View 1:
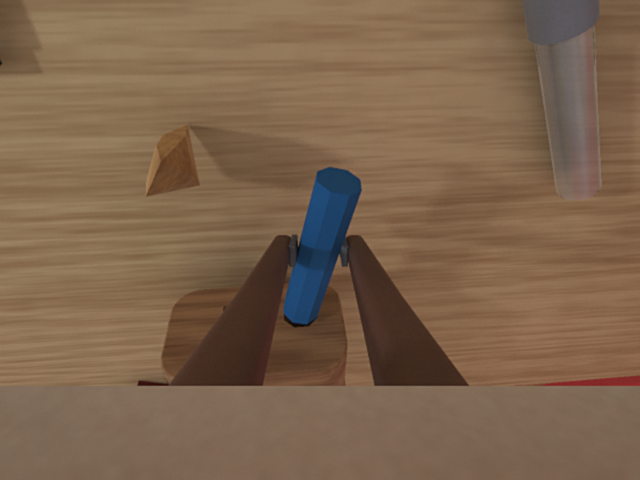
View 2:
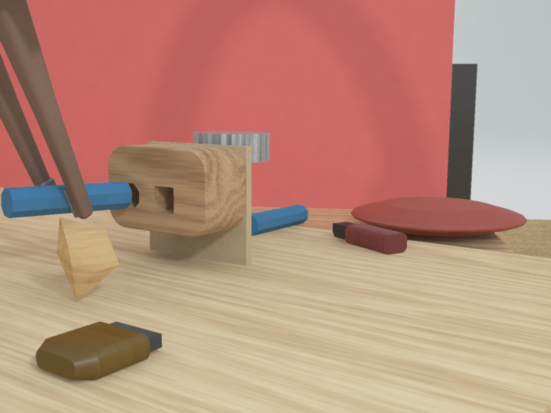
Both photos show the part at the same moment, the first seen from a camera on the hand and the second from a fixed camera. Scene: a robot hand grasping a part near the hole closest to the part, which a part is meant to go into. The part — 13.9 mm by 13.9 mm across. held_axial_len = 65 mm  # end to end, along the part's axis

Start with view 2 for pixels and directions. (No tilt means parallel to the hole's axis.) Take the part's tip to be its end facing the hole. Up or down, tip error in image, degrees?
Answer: Down 3°
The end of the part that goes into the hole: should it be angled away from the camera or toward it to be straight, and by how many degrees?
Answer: Away from the camera, 12°
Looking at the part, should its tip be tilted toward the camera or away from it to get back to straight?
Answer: away
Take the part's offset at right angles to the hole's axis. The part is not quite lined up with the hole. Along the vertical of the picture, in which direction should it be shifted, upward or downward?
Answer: Downward
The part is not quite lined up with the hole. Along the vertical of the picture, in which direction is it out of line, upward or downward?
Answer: Upward
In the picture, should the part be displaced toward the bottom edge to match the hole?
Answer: Yes
